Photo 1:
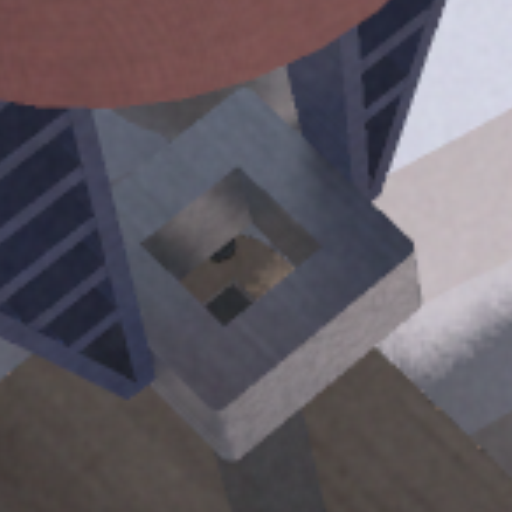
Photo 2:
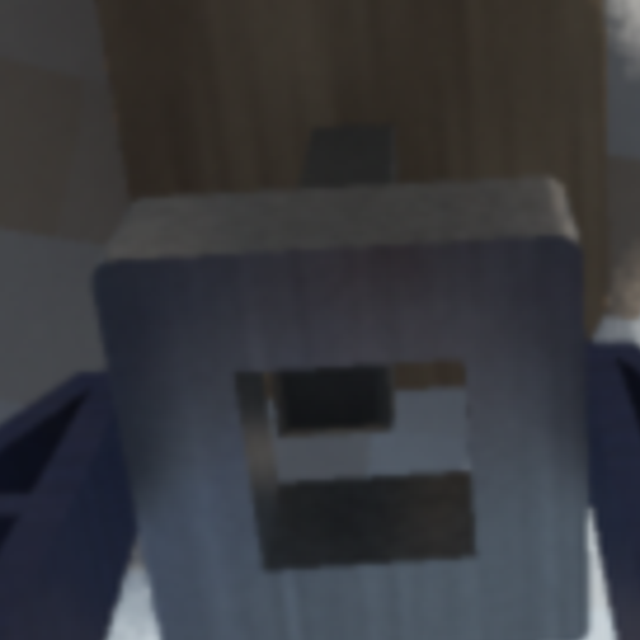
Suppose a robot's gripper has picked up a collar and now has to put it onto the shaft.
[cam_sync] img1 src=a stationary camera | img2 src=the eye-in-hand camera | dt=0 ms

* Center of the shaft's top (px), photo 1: (229, 321)
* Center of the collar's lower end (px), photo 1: (244, 301)
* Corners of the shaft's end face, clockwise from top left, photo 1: (186, 320), (232, 283), (271, 321), (225, 358)
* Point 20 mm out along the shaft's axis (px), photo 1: (207, 239)
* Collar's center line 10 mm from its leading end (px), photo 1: (235, 260)
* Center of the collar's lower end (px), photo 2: (365, 387)
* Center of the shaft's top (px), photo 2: (329, 386)
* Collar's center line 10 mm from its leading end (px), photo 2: (361, 444)
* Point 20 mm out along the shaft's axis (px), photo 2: (313, 508)
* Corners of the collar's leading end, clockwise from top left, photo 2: (124, 197), (563, 174), (573, 551), (191, 576)
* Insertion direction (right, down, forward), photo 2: [-0.08, -0.49, 0.87]
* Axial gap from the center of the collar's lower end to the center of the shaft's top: 1 mm
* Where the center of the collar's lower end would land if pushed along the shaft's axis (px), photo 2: (366, 381)
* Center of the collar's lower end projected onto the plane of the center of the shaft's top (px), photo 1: (246, 305)
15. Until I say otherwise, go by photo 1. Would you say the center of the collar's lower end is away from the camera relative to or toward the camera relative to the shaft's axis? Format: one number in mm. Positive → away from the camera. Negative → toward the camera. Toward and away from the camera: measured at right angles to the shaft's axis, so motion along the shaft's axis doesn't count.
1
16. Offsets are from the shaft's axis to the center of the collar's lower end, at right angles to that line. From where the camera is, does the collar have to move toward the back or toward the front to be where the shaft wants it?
front
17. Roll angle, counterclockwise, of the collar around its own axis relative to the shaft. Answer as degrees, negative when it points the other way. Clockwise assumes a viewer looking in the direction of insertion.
0
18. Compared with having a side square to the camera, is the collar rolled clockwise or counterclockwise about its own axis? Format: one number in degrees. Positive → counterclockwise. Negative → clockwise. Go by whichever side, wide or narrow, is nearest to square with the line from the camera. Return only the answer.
29
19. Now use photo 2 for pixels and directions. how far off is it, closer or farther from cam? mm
closer, 1 mm
